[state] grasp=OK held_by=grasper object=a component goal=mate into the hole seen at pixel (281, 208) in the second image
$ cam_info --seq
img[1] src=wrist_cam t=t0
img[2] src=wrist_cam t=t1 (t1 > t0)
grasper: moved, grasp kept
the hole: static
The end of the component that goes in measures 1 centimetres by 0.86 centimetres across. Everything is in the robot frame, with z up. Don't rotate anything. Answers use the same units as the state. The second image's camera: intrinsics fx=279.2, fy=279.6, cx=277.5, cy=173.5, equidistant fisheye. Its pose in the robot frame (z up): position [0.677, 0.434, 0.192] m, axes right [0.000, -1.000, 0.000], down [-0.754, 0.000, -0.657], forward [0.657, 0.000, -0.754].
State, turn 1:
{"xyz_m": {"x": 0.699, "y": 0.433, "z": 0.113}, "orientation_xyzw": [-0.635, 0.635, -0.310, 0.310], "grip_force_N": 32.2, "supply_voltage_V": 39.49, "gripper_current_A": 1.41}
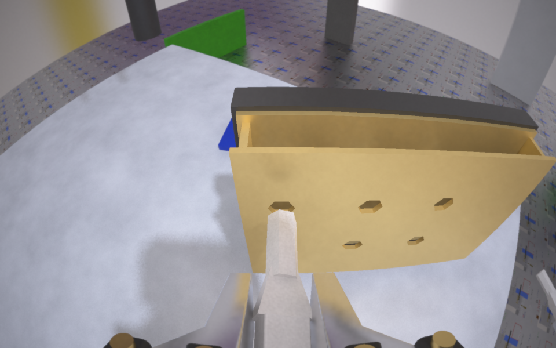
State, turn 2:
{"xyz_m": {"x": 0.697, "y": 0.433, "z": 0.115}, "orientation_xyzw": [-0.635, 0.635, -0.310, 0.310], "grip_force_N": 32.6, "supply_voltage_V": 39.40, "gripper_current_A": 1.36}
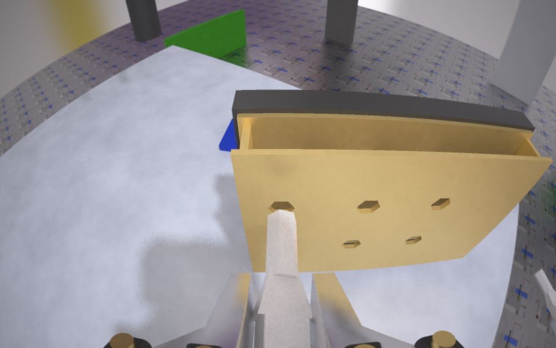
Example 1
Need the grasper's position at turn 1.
{"x": 0.699, "y": 0.433, "z": 0.113}
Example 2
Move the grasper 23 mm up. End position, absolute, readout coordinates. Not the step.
{"x": 0.697, "y": 0.433, "z": 0.138}
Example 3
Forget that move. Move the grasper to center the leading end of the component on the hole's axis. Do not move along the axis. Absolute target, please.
{"x": 0.697, "y": 0.433, "z": 0.101}
